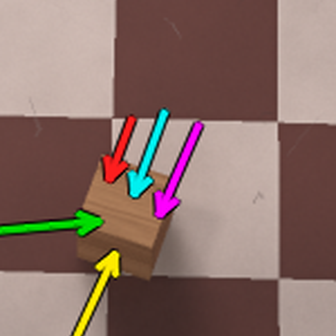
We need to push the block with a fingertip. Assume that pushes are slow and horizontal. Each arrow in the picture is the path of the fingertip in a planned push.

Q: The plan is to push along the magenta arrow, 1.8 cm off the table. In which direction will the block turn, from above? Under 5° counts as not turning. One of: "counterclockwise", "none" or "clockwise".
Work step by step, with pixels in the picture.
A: The push goes from [198, 125] to [159, 214].
In the picture, it goes mostly down.
The center of mass is at [126, 218]. Projected to the push's height, it's at [126, 213].
The push's line passes right of the center of mass.
Pushing down, right of the center of mass, turns it clockwise.
Answer: clockwise
